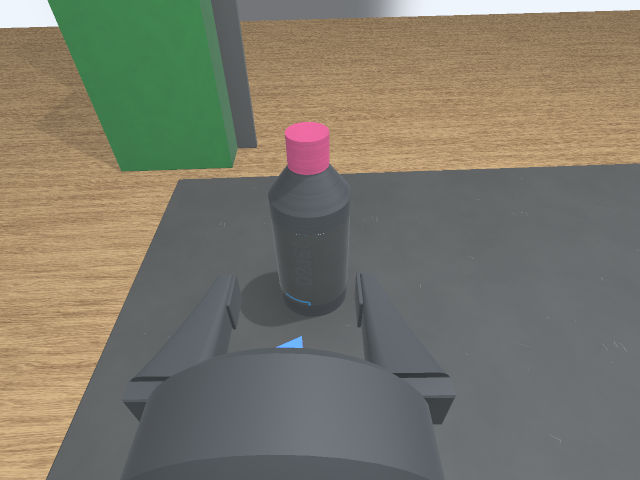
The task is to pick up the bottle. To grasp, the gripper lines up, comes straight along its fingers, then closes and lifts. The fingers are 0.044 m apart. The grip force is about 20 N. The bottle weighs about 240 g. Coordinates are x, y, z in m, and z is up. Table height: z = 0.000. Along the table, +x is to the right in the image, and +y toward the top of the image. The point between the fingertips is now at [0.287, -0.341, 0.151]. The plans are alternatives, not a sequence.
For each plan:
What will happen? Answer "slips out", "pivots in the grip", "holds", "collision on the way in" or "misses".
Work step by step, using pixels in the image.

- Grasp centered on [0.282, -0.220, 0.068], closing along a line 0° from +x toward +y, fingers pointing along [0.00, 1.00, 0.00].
Open fingertips: [275, 237] and [332, 236]
Their height above the table: 0.068 m
Way in: a finger hits the bottle at [333, 247].
Answer: collision on the way in

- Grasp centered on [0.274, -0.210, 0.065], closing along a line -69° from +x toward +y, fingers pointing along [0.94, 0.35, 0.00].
Open fingertips: [286, 216] and [302, 250]
Their height above the table: 0.065 m
Way in: a finger hits the bottle at [283, 249].
Answer: collision on the way in
